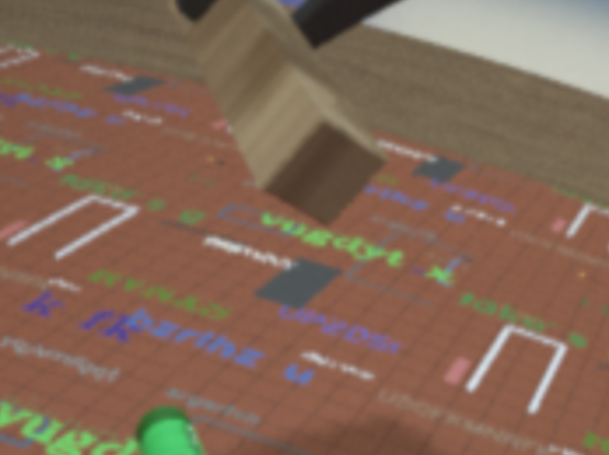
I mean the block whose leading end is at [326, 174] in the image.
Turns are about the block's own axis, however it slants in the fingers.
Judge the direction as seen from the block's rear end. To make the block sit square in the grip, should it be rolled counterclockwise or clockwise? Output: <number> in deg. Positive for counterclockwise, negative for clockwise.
5.3

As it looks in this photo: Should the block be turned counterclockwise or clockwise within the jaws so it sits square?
clockwise

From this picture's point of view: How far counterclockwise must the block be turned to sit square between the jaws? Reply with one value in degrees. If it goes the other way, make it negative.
-5.3
